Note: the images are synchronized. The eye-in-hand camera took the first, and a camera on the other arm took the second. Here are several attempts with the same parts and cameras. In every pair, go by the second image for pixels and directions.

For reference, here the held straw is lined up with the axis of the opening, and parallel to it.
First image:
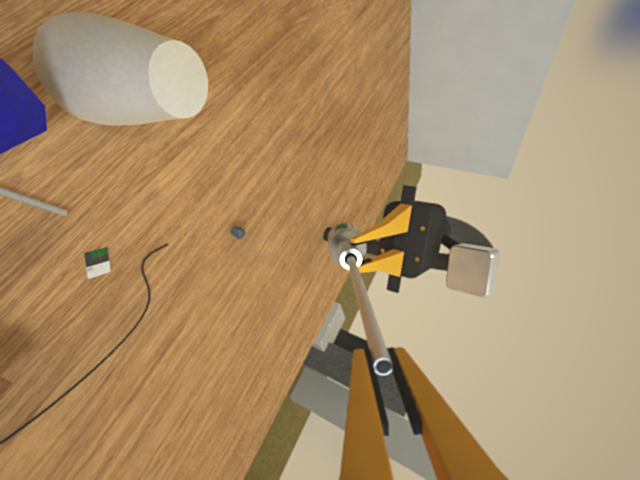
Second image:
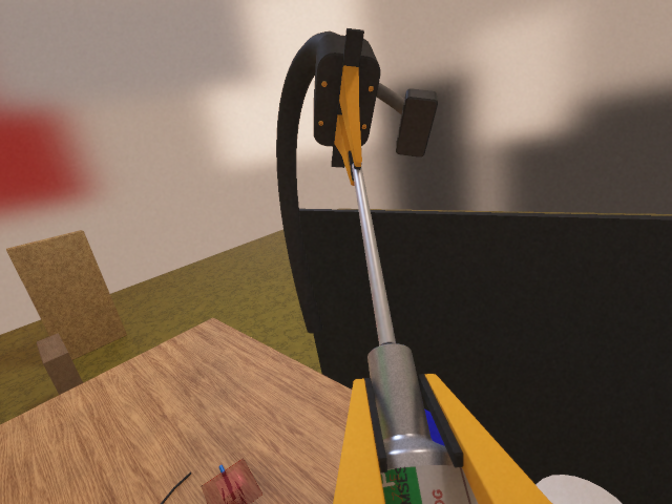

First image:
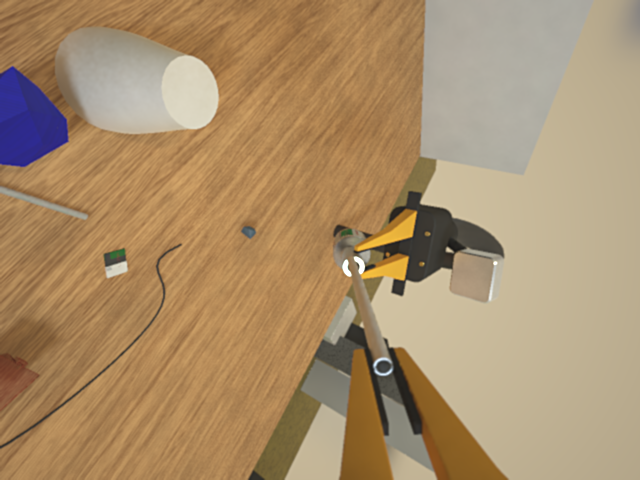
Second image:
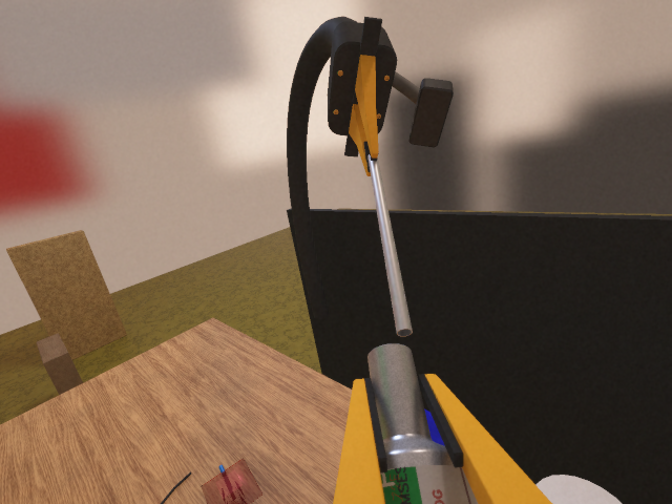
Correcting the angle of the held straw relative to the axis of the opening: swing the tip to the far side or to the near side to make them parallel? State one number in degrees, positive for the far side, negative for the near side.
-2
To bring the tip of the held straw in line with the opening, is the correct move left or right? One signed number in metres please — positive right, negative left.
-0.008
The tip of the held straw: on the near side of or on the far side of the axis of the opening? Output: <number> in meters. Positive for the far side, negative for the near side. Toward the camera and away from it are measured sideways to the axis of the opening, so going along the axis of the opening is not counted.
0.005
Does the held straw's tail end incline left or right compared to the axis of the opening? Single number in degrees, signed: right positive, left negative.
2
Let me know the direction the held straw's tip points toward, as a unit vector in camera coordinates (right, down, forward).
[0.03, 0.74, -0.67]

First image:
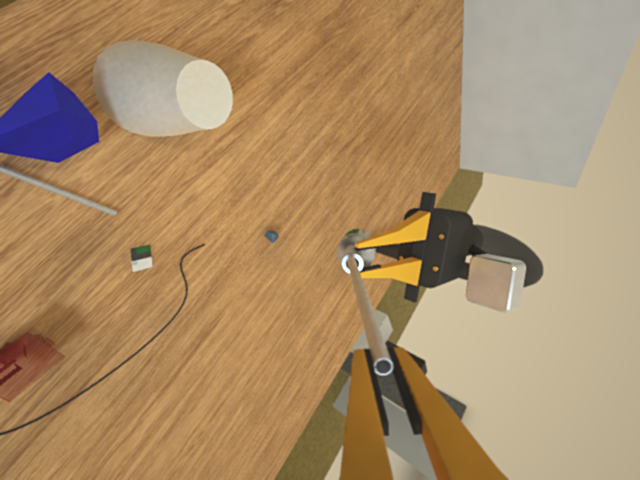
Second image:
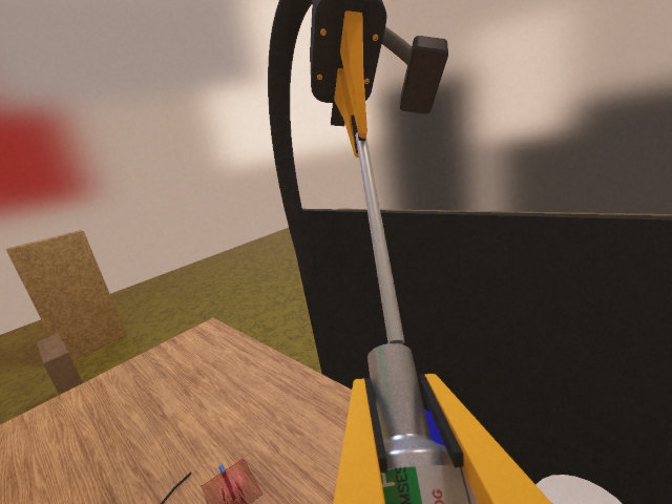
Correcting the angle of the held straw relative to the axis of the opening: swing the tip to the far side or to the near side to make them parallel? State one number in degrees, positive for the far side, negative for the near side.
-10
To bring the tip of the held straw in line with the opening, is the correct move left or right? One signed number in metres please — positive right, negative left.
-0.004
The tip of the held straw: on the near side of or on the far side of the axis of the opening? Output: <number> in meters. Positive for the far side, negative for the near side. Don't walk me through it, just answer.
0.001
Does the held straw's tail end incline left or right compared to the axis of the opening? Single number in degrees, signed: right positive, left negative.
1
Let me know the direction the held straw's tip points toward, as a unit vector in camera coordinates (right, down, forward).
[0.06, 0.82, -0.57]

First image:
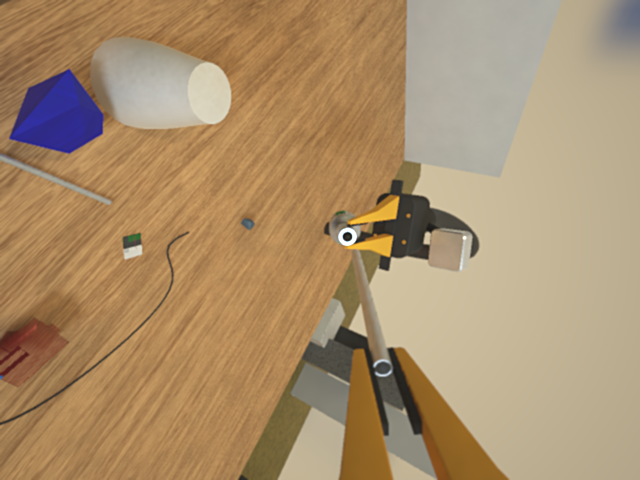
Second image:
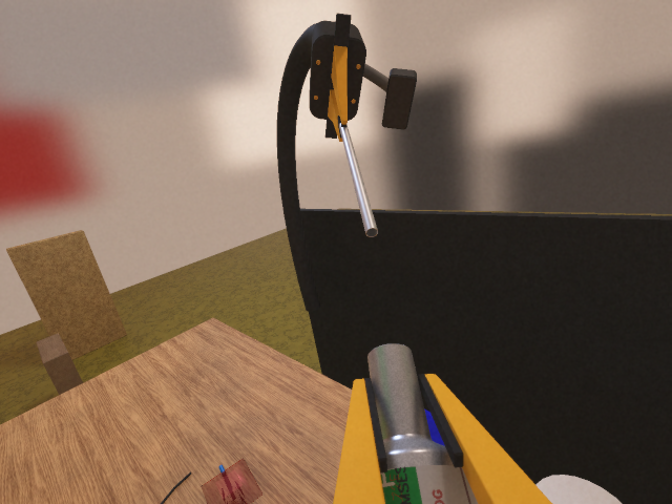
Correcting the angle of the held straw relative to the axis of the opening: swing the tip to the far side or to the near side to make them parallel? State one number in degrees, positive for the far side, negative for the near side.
1
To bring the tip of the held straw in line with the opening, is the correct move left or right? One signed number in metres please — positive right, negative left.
-0.002
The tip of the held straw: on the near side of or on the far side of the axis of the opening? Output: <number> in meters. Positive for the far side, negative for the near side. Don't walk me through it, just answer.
-0.001
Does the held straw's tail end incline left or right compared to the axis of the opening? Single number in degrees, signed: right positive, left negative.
-3
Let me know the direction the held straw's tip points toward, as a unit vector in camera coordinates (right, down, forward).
[0.10, 0.69, -0.71]

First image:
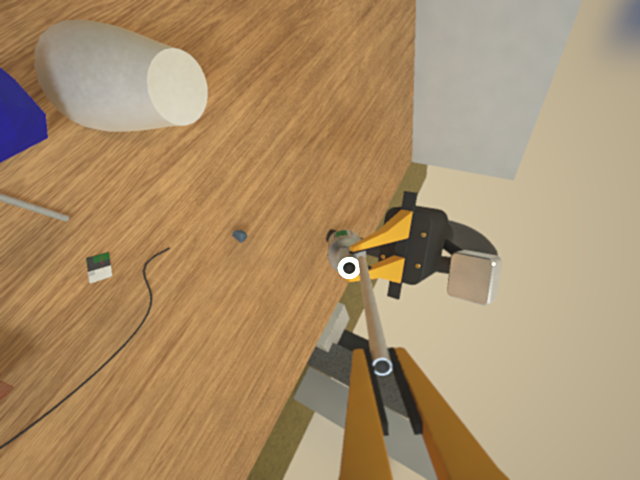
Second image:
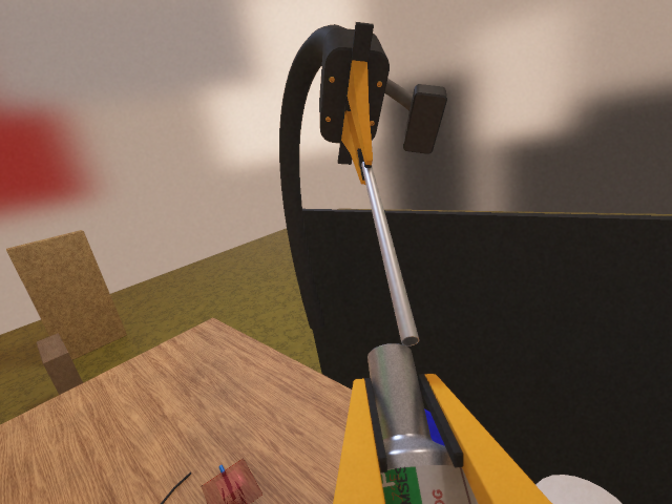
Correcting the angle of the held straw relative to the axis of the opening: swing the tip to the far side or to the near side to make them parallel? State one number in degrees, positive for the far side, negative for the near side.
2
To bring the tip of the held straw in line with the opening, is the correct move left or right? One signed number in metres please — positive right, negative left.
-0.009
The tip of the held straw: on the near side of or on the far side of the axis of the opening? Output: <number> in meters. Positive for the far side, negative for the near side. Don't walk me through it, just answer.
-0.007
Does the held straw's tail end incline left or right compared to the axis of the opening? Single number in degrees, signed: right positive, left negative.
-1
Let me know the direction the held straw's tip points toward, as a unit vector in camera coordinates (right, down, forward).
[0.05, 0.68, -0.73]

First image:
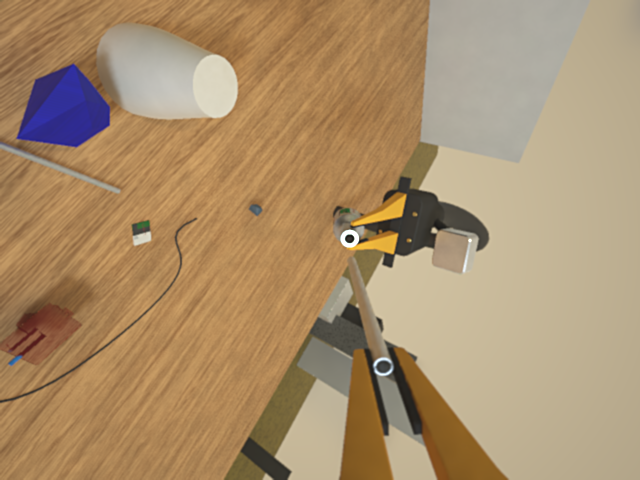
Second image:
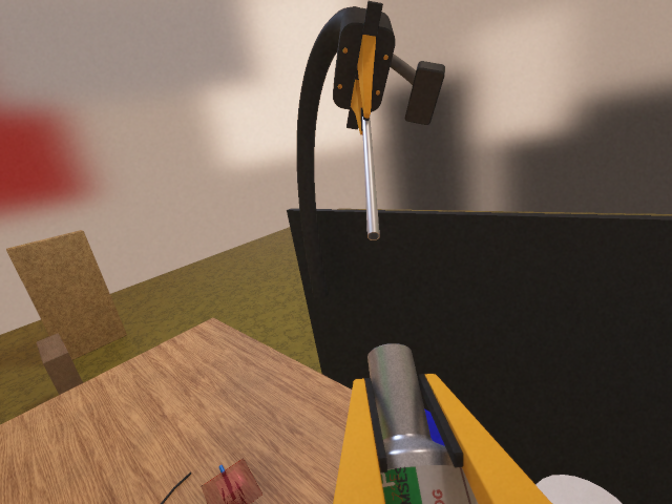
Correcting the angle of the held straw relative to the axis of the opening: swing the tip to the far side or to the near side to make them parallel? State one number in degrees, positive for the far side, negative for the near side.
-1
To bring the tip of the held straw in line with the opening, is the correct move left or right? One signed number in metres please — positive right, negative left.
-0.003
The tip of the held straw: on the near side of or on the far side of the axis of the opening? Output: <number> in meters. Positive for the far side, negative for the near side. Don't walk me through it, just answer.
0.002
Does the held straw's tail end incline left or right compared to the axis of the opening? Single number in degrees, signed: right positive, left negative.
5
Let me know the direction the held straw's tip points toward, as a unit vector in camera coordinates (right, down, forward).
[-0.03, 0.74, -0.68]
